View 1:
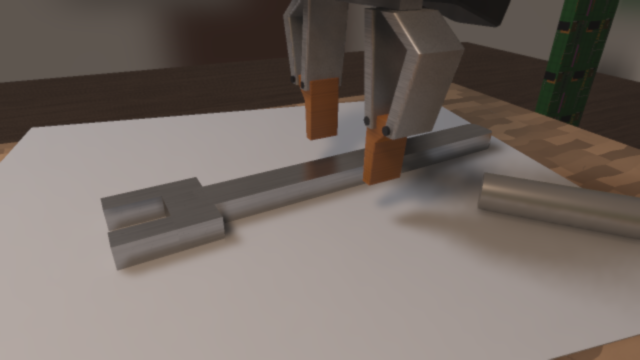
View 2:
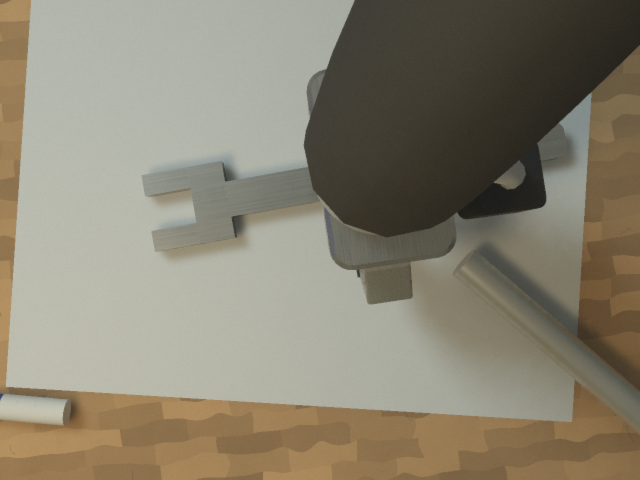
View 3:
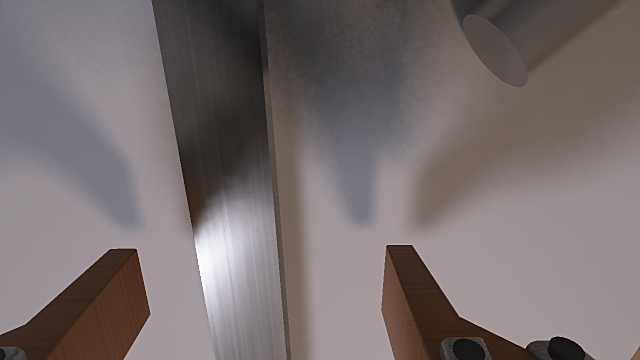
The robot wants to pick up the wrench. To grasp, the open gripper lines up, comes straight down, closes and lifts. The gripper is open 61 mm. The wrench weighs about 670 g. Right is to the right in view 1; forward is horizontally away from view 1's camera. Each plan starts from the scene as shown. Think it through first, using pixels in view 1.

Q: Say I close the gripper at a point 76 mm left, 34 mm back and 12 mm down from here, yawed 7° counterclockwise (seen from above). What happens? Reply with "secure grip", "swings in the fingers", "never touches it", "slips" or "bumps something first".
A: Open fingertips: (192, 177) and (235, 226)
Their height above the table: 10 mm
Way in: clear.
The fingers overlap it by 3 mm from their tips.
Width at the pads: 48 mm
Once gripped, the pads press on it head-on.
Weight: about 670 g
Center of mass: (319, 177), 70 mm horizontally from the middle of where it's gripped
That's more twist than the pads can resist.
Answer: swings in the fingers

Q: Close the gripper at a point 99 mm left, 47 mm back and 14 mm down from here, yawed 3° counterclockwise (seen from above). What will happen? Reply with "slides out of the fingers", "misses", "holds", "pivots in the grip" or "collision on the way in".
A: Open fingertips: (149, 191) and (176, 248)
Their height above the table: 7 mm
Way in: clear.
The fingers overlap it by 6 mm from their tips.
Width at the pads: 48 mm
Once gripped, the pads press on it head-on.
Weight: about 670 g
Center of mass: (319, 177), 93 mm horizontally from the middle of where it's gripped
That's more twist than the pads can resist.
Answer: pivots in the grip

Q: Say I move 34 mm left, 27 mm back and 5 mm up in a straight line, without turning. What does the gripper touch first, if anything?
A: Path of the gripper's tip: (348, 155) to (288, 168)
Height above the table: 21 mm to 26 mm
Nothing is in the way.
Answer: Nothing
